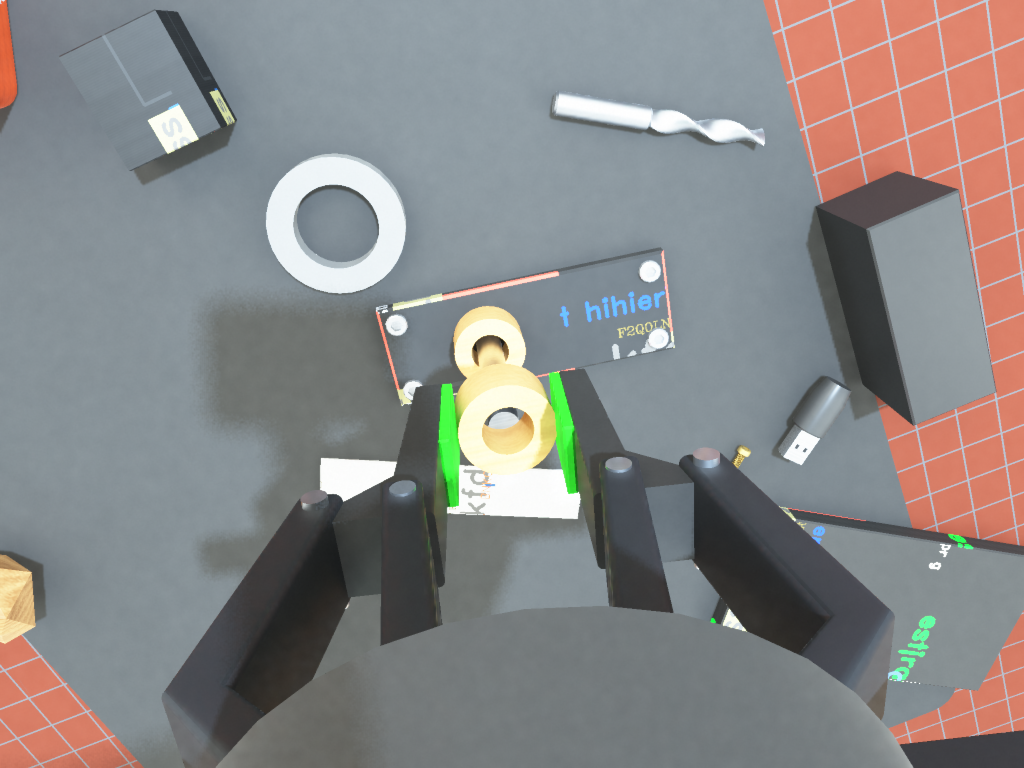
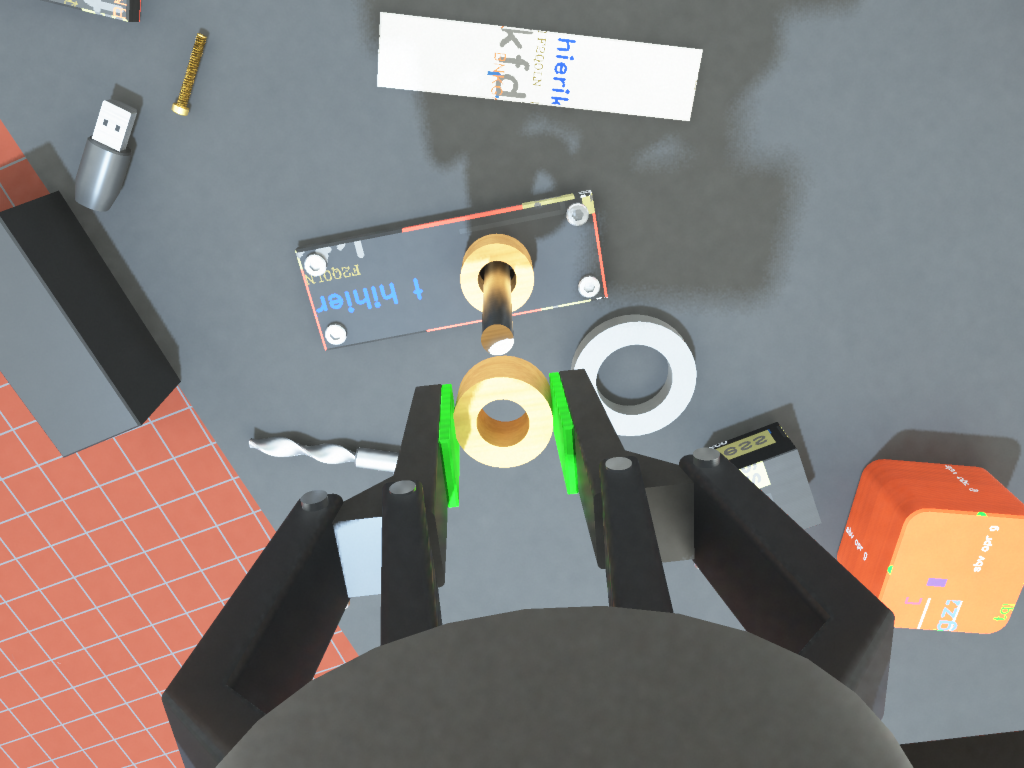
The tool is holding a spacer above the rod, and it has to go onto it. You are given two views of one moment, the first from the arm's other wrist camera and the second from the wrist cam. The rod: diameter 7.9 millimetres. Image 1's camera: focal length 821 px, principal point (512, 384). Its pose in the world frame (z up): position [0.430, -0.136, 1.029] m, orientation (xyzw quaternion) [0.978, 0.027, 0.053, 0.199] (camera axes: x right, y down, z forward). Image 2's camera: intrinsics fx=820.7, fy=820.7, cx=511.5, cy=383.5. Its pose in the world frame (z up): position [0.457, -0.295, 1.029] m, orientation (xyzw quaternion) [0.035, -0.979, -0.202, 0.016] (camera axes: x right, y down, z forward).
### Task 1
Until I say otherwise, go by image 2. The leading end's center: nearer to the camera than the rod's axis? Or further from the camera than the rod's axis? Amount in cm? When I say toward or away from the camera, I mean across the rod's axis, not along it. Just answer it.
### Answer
Further, 1.07 cm
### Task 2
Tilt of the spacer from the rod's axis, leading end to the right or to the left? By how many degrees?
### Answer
Right, 2 deg
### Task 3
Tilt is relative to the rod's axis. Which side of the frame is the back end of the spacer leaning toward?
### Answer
Left
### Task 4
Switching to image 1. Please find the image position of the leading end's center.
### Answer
(500, 406)
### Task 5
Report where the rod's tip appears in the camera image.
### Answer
(504, 426)
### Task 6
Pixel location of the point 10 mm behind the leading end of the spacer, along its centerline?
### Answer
(506, 425)
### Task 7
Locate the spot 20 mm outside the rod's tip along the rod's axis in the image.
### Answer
(511, 464)
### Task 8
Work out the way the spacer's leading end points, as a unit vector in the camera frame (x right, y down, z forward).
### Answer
[-0.14, -0.39, 0.91]
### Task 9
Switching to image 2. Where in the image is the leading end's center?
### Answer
(504, 399)
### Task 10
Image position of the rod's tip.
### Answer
(497, 339)
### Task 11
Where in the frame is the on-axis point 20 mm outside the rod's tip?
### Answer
(497, 371)
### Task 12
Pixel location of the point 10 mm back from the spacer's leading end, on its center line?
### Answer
(503, 417)
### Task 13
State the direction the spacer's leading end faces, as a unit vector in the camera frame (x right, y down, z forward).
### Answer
[0.03, -0.40, 0.92]
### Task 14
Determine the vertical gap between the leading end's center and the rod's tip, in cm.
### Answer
1.13 cm
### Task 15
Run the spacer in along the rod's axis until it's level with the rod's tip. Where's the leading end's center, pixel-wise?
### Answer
(504, 380)
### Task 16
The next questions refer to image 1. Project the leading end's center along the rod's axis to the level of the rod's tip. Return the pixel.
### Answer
(497, 387)
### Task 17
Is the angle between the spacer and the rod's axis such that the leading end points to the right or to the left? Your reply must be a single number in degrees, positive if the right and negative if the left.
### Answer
-2
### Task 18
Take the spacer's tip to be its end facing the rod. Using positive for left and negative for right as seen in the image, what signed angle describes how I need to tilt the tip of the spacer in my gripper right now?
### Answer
-2°
